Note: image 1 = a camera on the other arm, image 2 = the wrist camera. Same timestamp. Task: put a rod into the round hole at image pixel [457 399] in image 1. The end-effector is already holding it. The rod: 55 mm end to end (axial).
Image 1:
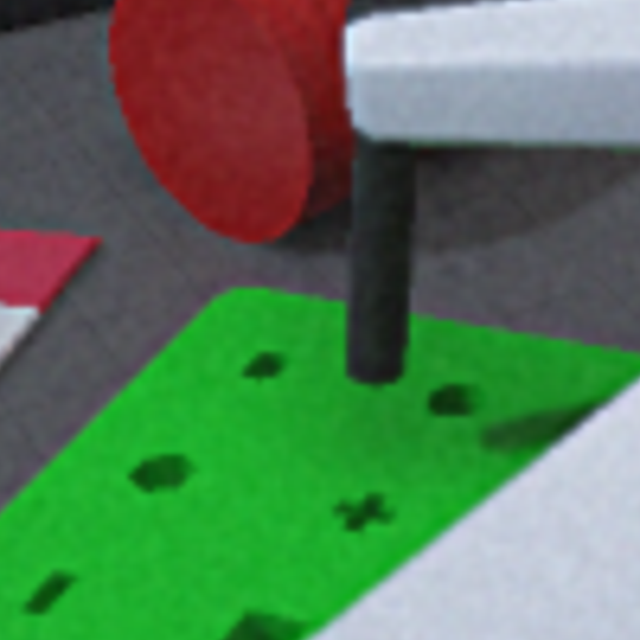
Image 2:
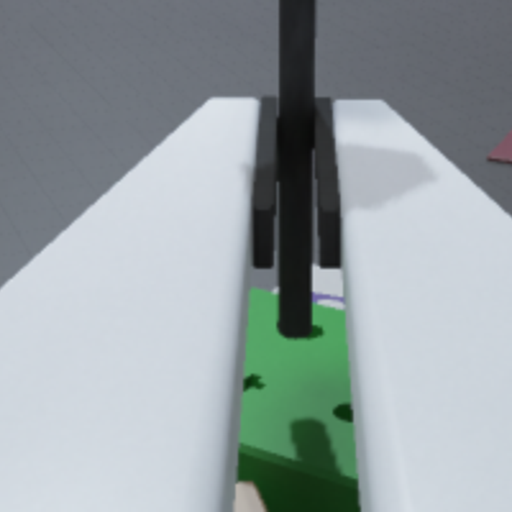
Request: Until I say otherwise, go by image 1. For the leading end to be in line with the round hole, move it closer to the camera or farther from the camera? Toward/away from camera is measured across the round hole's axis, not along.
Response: Farther

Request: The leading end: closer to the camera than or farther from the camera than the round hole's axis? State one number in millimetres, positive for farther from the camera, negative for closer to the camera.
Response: -6.8

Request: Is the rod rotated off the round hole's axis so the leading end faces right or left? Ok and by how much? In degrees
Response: Left, 7°

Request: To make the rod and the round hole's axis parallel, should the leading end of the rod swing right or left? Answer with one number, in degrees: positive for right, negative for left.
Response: 7
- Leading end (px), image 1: [375, 369]
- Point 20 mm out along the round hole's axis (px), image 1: [436, 160]
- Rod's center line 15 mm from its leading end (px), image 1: [384, 180]
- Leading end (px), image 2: [294, 329]
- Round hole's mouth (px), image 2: [351, 412]
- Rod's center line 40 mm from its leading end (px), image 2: [297, 26]
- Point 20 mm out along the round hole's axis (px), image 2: [351, 251]
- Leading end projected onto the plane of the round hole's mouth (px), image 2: [294, 389]
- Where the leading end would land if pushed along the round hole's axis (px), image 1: [384, 461]

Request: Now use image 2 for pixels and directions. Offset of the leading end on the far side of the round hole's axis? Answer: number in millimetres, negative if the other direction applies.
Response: 5.3

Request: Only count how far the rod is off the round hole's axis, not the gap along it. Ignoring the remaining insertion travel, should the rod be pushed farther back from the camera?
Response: No.

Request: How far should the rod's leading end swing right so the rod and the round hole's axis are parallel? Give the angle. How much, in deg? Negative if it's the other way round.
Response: 1
